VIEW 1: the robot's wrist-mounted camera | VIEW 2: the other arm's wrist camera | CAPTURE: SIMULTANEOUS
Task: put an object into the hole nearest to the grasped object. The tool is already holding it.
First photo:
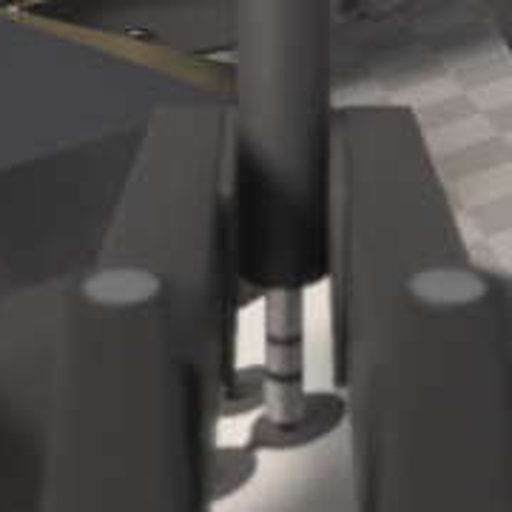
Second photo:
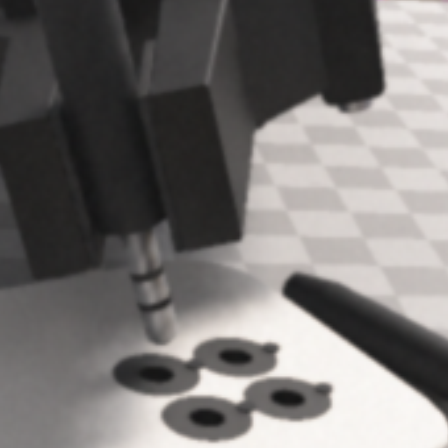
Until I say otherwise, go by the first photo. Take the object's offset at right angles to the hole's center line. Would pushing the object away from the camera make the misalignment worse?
No
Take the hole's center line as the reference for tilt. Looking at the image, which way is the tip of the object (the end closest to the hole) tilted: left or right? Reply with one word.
left
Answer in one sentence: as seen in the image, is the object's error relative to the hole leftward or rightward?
Its error is leftward.
